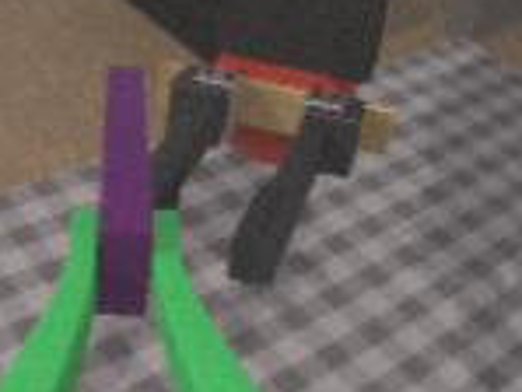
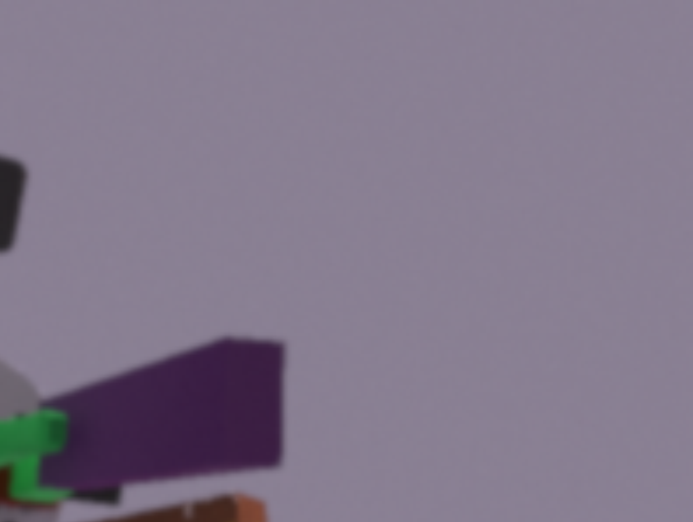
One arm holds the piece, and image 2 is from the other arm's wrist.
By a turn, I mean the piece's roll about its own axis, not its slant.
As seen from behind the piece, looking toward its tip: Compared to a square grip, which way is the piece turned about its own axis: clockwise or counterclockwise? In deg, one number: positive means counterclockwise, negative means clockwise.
-5
